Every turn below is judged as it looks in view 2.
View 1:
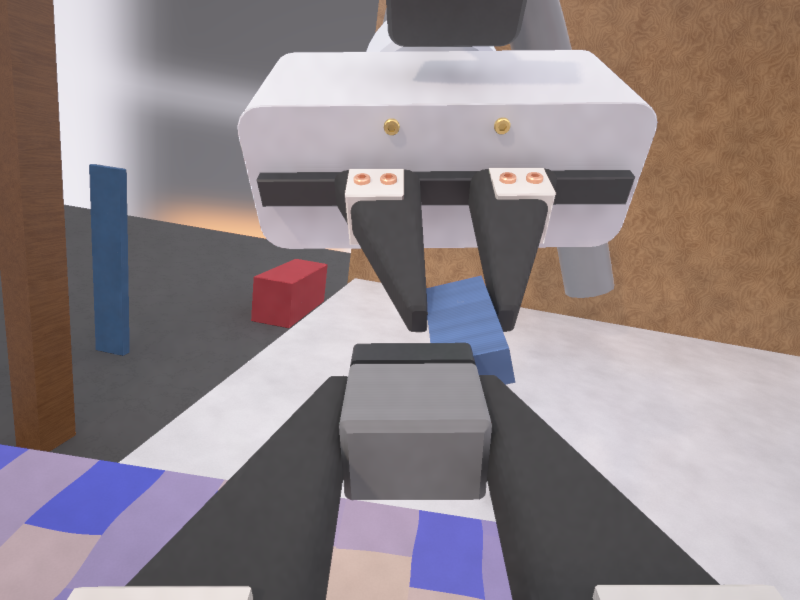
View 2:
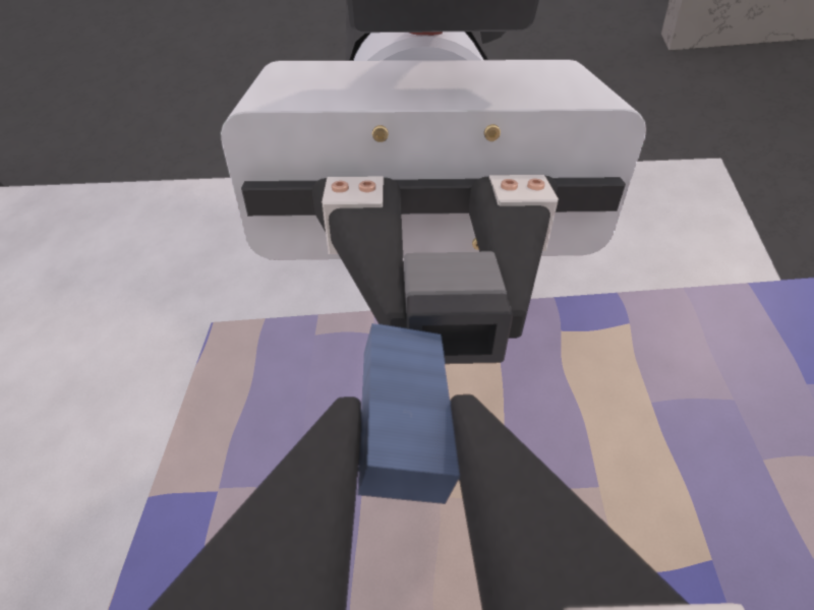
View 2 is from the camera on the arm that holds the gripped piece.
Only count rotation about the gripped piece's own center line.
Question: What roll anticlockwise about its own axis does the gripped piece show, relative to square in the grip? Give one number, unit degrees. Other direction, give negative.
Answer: -14
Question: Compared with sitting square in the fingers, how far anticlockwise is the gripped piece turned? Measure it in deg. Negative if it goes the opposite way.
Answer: -14
